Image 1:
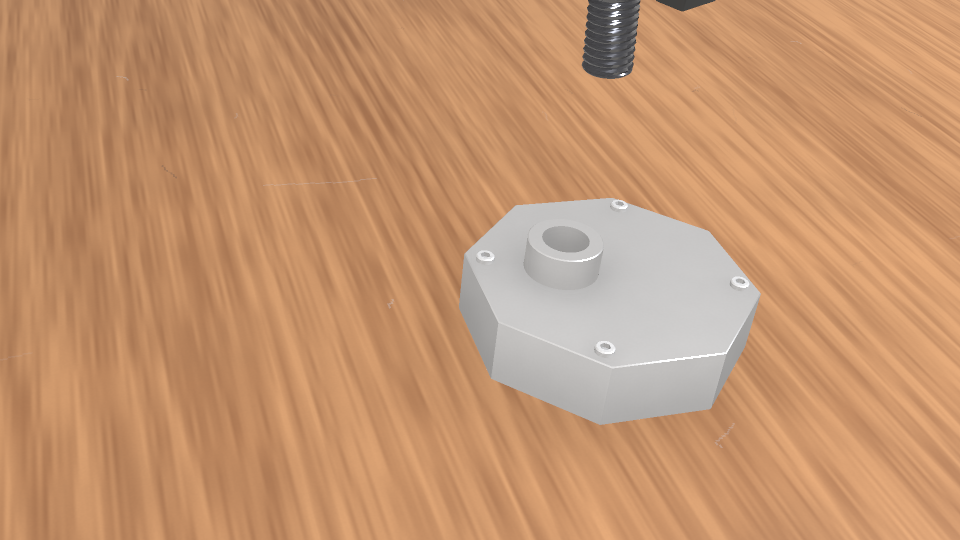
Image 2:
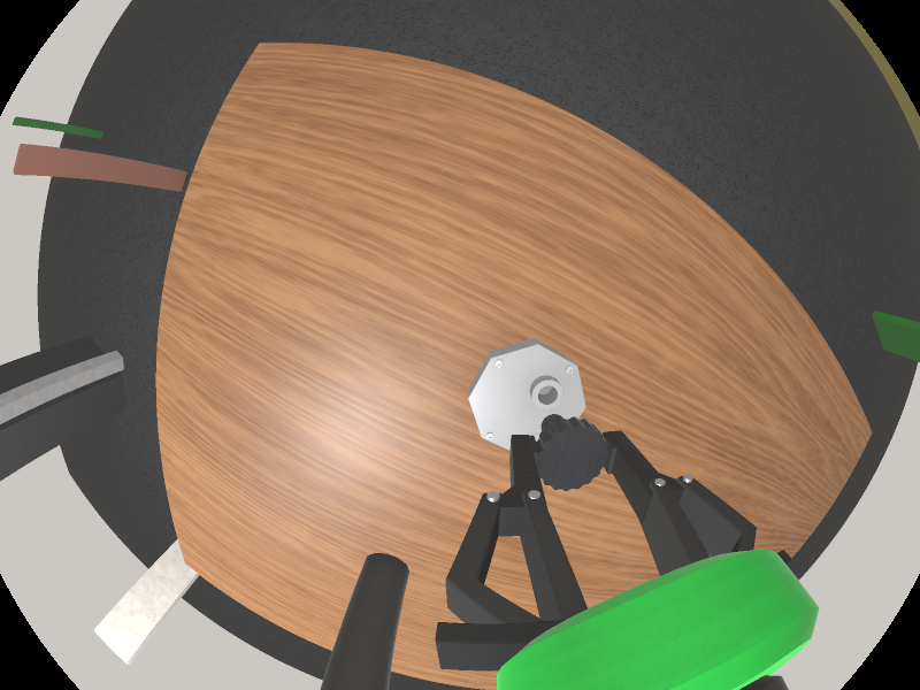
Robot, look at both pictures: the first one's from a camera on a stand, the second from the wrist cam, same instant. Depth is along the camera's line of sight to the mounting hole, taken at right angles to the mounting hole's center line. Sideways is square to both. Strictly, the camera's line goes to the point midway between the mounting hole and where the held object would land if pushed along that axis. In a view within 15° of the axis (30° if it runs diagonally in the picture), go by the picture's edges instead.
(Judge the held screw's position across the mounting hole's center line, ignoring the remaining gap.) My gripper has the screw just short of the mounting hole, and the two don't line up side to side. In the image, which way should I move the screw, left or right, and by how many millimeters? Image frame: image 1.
Left, 4.0 mm

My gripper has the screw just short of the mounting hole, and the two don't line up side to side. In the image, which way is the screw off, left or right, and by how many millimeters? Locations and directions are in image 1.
Right, 4.0 mm

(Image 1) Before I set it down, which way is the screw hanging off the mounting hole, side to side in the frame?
Right

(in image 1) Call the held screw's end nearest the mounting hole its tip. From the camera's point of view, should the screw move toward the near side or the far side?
Toward the far side.

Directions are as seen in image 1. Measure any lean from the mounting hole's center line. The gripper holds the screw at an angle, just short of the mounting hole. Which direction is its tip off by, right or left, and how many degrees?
Right, 3.7 degrees
